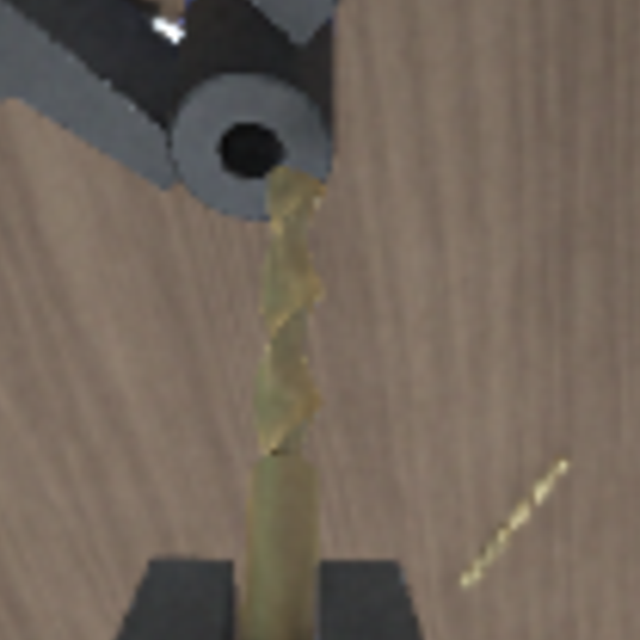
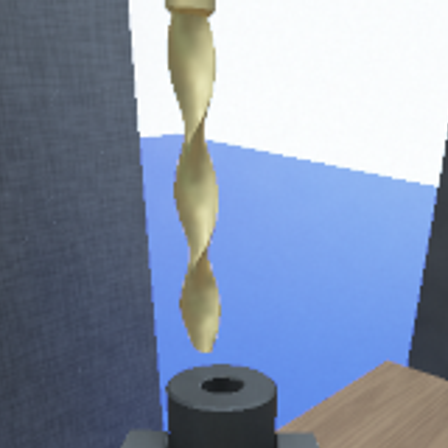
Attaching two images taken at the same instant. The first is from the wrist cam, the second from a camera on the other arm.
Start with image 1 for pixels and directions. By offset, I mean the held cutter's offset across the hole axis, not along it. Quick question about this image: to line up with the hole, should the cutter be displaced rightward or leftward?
It should be displaced leftward.

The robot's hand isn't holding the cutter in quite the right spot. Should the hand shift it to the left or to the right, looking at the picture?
It should shift it to the left.

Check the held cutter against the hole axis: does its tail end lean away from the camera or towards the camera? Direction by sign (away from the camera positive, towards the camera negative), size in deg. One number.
0.3
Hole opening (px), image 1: [251, 153]
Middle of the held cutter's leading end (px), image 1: [296, 181]
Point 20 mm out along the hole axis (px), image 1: [240, 304]
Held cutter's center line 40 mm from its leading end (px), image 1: [282, 535]
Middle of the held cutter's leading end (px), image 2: [201, 346]
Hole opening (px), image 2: [221, 384]
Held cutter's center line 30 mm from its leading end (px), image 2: [192, 66]
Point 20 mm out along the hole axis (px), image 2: [218, 217]
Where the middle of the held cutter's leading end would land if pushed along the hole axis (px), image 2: [202, 374]
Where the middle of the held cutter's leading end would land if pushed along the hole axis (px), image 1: [297, 154]
